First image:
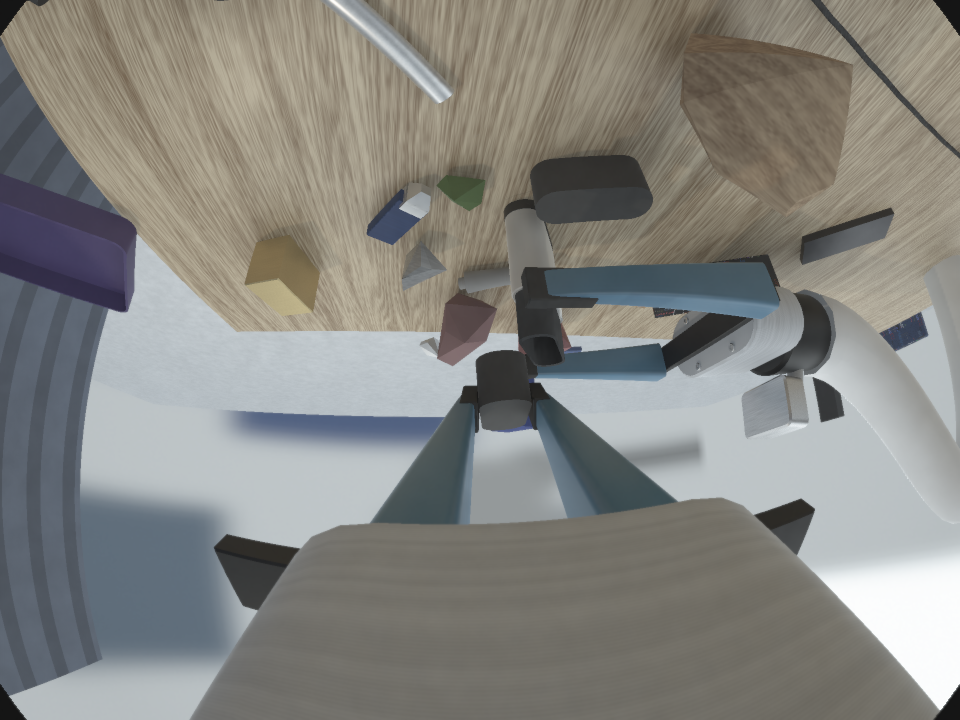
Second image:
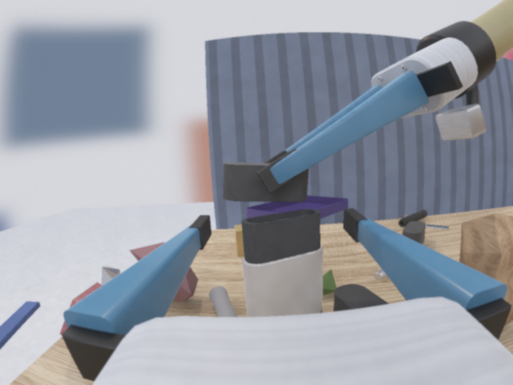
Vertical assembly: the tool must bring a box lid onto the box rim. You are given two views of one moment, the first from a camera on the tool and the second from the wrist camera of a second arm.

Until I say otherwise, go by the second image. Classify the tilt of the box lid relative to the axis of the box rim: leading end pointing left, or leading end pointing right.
Left
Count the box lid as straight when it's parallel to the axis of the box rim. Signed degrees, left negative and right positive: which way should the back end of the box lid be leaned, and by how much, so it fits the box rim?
-6°
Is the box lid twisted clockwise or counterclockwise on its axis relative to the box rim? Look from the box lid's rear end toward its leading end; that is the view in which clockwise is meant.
Clockwise
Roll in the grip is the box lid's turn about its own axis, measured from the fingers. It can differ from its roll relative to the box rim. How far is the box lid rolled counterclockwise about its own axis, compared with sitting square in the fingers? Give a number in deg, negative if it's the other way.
0
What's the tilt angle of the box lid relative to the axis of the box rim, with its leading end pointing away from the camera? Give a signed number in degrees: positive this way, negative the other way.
2
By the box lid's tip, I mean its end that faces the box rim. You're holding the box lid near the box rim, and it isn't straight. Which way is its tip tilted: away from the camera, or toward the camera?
away
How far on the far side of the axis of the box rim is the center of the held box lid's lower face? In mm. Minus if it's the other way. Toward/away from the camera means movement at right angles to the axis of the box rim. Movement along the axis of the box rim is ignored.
20.5
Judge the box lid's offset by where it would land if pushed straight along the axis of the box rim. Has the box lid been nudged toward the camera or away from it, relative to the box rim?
Away from it
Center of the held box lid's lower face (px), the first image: [500, 373]
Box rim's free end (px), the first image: [544, 352]
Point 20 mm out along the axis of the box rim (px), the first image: [547, 392]
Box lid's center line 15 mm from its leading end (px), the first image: [503, 402]
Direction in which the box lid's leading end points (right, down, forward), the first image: [-0.08, -0.91, 0.40]
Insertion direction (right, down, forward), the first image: [-0.03, -0.95, 0.31]
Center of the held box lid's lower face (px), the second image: [265, 198]
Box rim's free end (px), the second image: [282, 215]
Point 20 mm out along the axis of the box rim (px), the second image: [280, 181]
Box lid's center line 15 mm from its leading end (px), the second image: [266, 175]
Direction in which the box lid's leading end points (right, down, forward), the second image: [-0.04, 0.98, 0.17]
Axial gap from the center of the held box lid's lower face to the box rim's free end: 7.7 mm
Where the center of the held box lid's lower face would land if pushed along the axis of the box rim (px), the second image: [265, 209]
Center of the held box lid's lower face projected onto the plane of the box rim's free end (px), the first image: [499, 358]
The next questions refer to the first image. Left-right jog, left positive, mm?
-22.3 mm
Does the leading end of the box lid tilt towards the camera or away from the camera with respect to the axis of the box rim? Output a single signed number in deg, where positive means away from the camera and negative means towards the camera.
5
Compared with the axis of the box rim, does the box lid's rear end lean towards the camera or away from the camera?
Towards
